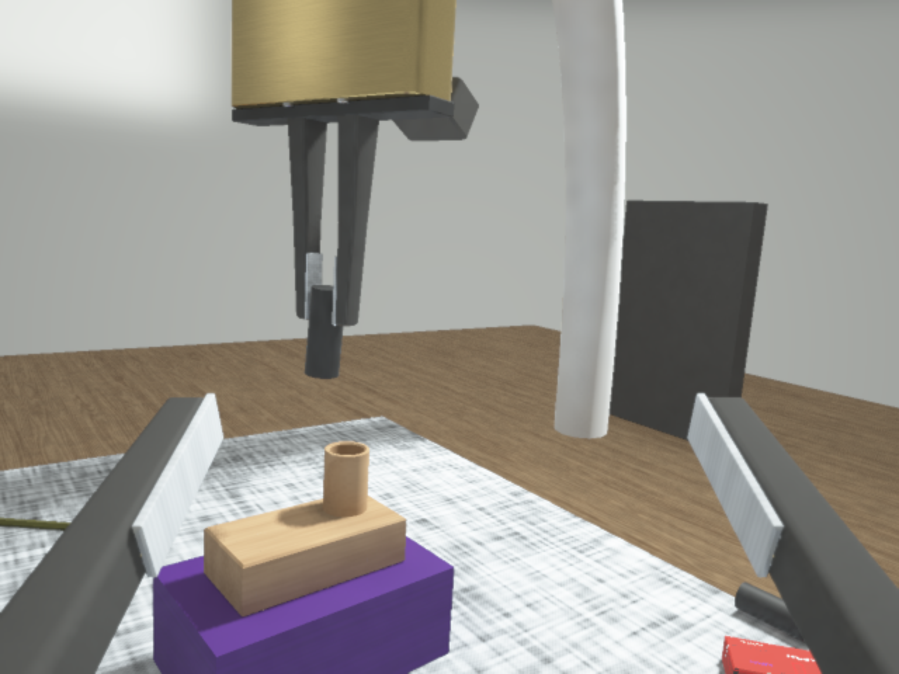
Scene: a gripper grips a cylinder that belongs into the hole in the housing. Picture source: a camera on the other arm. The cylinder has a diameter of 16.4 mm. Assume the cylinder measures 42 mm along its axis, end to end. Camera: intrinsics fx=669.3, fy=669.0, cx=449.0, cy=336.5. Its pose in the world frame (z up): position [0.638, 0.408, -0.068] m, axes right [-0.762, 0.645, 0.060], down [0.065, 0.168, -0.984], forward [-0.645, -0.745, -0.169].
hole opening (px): [347, 448]
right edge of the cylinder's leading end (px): [338, 375]
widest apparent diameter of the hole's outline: 35 px
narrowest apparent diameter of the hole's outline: 12 px
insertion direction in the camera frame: [-0.06, 0.98, 0.17]
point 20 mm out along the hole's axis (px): [348, 409]
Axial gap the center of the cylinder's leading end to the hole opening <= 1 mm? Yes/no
no
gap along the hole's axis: 39.1 mm
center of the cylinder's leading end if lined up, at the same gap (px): [349, 372]
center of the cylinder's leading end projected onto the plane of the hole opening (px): [319, 451]
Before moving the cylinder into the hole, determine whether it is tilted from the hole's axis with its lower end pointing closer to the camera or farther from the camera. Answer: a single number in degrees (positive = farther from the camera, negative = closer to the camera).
3
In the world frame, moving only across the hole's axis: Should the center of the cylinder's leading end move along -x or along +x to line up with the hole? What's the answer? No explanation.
-x
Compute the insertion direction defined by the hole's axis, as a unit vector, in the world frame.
[0.00, 0.00, -1.00]
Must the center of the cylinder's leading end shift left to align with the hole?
no
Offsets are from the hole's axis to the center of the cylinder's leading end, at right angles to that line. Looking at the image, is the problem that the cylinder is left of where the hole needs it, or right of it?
It's left of it.
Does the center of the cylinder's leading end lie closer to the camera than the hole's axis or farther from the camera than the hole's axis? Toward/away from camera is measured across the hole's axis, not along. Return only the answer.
closer
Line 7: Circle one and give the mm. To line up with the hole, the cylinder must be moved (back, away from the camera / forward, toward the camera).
Back, away from the camera, 4.7 mm
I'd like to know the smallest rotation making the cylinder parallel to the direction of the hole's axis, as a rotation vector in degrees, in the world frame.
[4, 1, 0]
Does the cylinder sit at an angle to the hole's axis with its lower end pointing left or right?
left
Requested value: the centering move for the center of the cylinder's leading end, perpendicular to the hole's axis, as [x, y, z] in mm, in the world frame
[-14.0, 2.9, 0.0]
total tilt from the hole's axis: 4 degrees
